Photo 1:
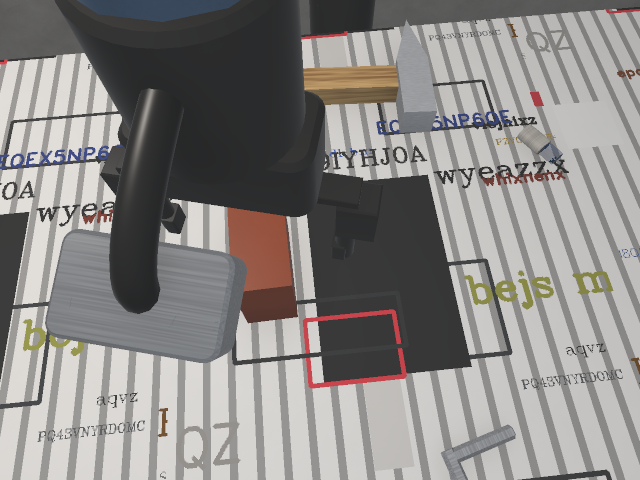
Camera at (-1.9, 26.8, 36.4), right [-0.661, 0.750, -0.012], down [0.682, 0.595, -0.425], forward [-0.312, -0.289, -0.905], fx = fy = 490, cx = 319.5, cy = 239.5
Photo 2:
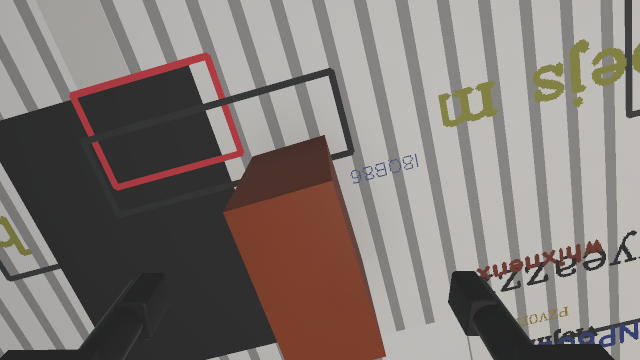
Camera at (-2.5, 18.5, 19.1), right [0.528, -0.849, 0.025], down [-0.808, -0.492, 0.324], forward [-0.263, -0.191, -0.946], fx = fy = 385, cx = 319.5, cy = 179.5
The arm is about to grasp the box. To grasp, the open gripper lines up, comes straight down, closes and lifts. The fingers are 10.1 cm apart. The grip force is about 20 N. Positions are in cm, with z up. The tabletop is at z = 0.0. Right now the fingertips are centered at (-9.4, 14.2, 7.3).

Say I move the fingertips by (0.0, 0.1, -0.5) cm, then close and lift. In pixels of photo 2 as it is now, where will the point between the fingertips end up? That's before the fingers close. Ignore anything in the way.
(308, 278)

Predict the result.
It's held firmly, and lifts cleanly.

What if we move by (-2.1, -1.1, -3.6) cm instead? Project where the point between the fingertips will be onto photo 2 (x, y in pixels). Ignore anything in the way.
(306, 286)

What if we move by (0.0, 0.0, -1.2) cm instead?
(309, 269)

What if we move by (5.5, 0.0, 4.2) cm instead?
(441, 216)

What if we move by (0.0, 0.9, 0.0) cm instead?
(288, 277)

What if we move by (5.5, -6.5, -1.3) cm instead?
(528, 238)

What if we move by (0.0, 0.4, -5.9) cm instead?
(302, 214)

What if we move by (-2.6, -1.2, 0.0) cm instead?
(301, 352)

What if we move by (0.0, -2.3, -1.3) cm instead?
(358, 294)
